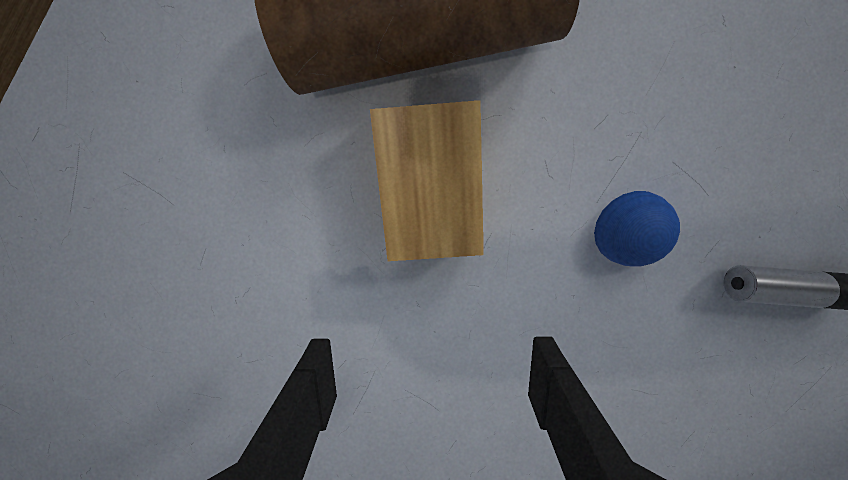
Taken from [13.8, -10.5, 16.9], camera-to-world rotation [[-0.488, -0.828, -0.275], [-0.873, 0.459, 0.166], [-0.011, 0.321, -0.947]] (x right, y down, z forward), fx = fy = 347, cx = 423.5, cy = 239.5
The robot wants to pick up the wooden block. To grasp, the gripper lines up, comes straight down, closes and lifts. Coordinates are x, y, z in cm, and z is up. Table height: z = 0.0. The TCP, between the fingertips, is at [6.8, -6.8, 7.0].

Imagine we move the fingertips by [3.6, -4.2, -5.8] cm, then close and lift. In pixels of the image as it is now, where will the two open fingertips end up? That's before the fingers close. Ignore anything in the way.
[399, 187] and [548, 185]

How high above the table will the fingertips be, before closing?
1.3 cm

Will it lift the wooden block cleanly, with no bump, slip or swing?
No

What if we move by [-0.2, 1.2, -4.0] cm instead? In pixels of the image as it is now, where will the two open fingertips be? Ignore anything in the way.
[336, 324] and [482, 322]

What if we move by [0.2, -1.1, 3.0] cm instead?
[335, 422] and [600, 421]

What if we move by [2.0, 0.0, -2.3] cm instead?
[319, 290] and [491, 288]

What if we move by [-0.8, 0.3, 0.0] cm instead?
[338, 387] and [530, 386]

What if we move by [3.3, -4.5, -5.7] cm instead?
[407, 190] and [556, 188]

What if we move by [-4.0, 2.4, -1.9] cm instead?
[350, 427] and [503, 426]

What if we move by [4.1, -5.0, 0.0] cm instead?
[400, 196] and [636, 192]

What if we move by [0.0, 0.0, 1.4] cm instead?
[322, 399] and [543, 397]
